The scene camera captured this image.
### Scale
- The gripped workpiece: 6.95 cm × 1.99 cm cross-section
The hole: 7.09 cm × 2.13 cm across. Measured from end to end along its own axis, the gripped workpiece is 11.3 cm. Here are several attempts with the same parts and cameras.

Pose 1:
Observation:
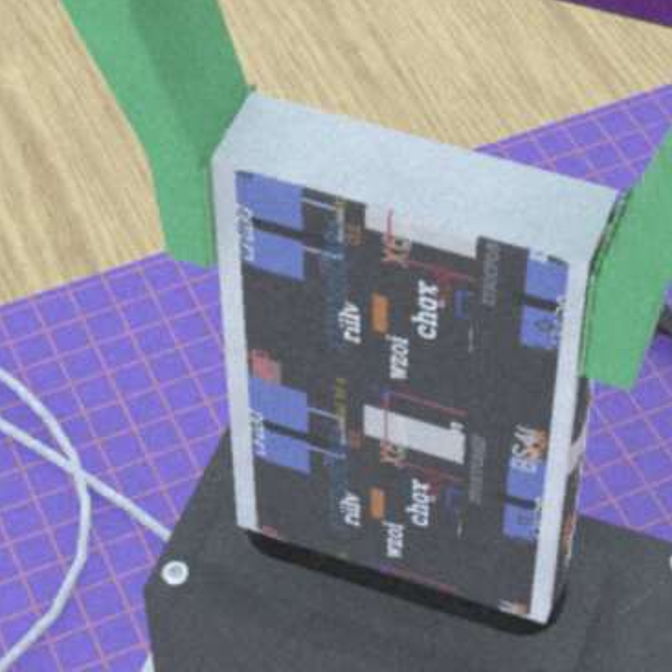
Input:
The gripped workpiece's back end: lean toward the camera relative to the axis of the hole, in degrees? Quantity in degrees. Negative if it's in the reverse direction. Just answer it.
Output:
0.0

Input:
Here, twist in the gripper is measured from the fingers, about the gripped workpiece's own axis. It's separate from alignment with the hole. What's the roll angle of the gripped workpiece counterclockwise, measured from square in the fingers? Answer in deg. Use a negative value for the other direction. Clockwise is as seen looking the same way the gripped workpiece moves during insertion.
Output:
0.0

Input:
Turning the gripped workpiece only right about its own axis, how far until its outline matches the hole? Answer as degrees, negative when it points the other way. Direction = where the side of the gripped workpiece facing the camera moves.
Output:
0.0

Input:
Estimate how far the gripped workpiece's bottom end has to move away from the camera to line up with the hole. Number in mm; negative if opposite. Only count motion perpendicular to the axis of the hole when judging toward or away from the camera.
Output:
0.0

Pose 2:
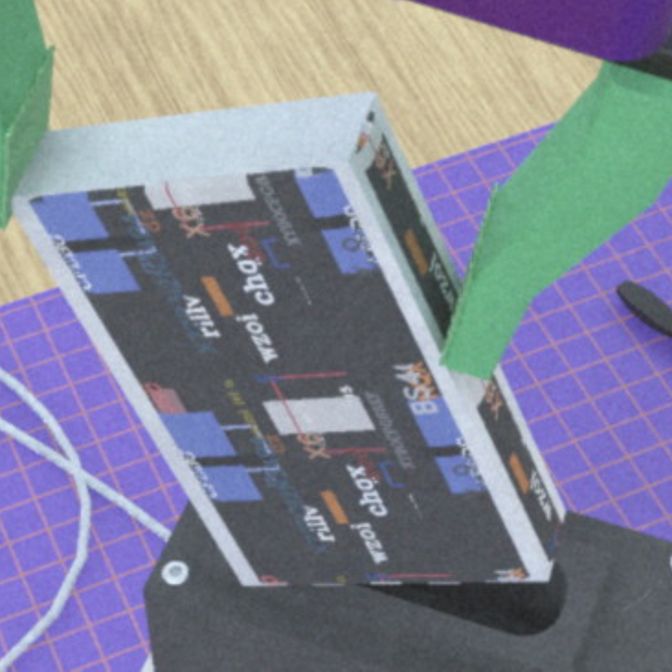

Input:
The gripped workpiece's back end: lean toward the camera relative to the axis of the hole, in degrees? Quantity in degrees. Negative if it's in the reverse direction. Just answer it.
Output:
-7.2

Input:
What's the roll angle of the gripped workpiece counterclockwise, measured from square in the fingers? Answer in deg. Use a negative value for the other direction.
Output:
-1.1

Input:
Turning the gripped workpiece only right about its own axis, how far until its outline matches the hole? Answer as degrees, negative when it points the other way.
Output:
-6.4

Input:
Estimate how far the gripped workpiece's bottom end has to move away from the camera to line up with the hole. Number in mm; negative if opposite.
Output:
7.2

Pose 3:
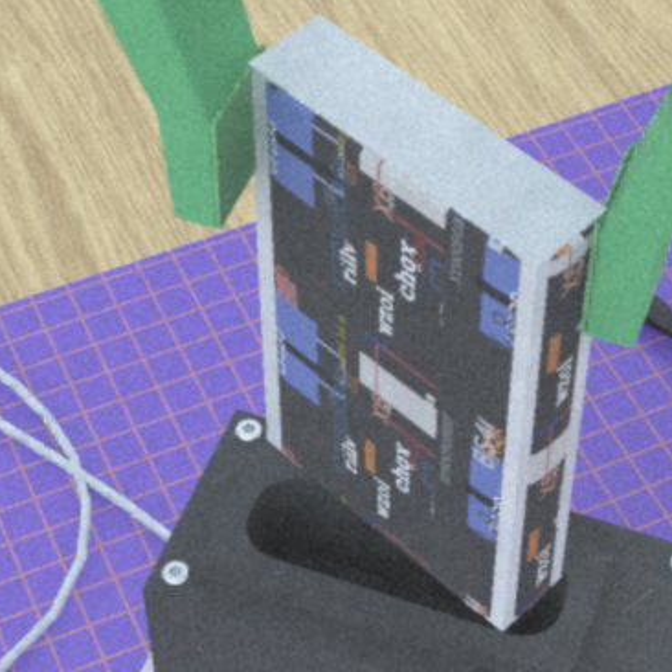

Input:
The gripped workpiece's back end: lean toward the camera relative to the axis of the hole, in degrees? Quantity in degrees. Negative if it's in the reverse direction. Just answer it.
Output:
0.0

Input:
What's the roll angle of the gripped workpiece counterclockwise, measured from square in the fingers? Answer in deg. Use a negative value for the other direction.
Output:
-23.8

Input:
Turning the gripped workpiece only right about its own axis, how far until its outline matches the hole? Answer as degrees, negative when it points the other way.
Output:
23.8

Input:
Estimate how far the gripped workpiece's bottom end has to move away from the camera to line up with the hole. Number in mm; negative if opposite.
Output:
-4.7

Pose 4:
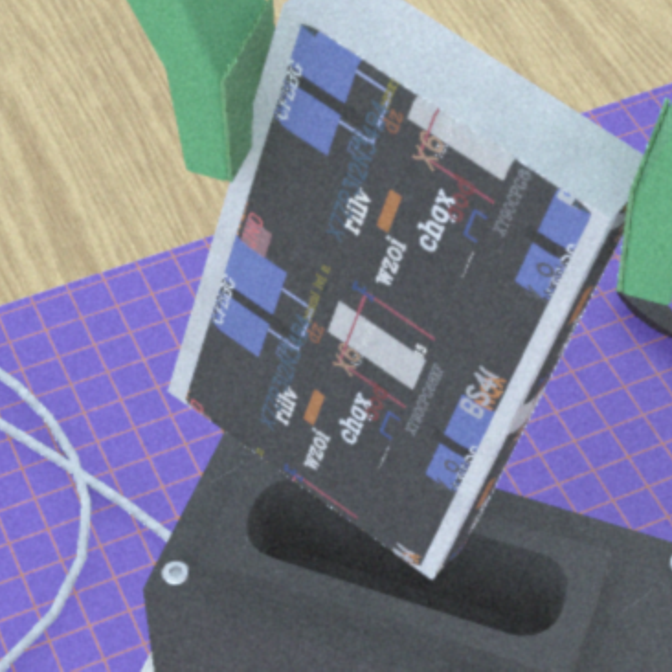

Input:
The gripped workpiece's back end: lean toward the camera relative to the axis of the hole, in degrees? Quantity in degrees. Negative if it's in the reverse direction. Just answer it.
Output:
-0.2

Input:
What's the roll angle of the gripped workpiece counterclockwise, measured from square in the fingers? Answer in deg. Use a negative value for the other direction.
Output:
-12.4

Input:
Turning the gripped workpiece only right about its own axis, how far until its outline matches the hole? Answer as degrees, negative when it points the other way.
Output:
12.9

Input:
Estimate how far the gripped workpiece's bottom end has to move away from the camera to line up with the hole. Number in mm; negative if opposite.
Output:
-11.2

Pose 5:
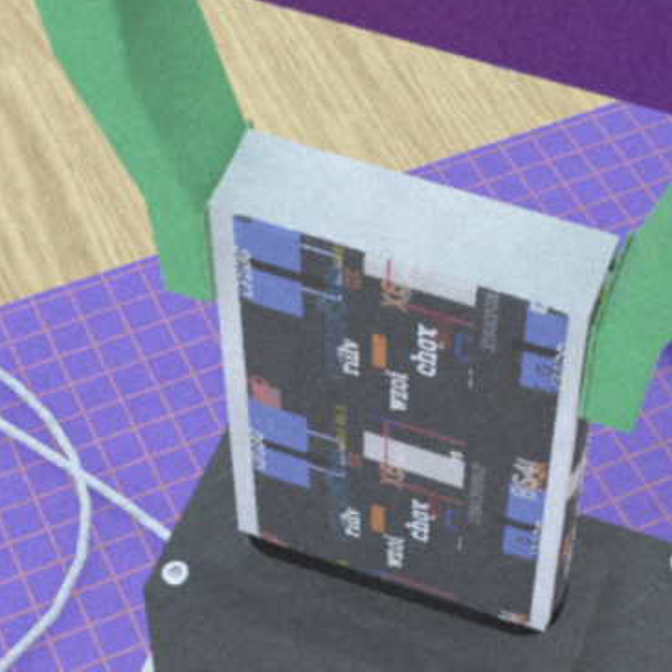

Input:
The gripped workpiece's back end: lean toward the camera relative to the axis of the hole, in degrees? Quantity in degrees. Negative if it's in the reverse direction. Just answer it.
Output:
4.3

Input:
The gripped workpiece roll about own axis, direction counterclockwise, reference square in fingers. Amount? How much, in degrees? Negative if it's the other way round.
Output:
0.0

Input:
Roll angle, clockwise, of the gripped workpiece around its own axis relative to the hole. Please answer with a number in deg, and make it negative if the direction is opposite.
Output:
0.0

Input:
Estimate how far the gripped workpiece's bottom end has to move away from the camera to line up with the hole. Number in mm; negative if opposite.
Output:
-0.4

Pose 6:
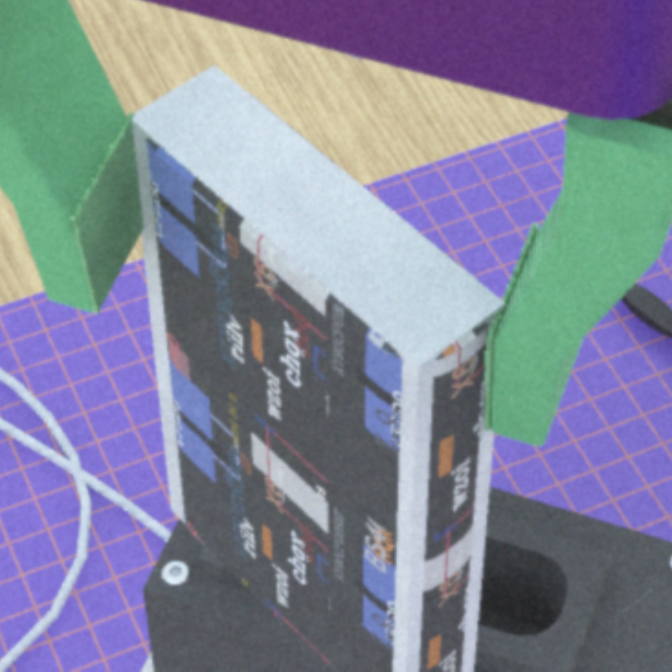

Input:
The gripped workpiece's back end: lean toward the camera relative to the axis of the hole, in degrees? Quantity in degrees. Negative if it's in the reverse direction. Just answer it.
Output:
0.5

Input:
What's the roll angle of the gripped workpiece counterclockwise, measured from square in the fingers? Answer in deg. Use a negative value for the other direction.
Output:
-27.2

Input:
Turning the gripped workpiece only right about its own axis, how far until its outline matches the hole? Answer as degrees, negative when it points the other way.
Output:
27.2

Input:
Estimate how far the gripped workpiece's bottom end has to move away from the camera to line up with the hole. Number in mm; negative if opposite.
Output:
28.3

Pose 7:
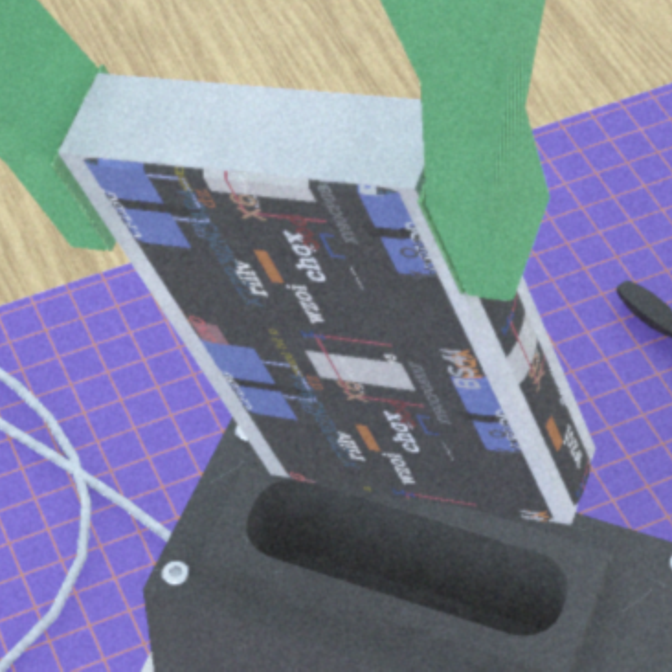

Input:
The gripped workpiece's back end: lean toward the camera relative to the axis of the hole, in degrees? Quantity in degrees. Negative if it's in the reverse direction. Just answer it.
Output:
5.1

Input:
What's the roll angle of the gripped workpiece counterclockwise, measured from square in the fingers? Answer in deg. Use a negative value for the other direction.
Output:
0.0

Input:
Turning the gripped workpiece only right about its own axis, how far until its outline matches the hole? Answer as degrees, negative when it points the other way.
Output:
0.0

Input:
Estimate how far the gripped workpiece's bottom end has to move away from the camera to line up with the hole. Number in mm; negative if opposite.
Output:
-9.3
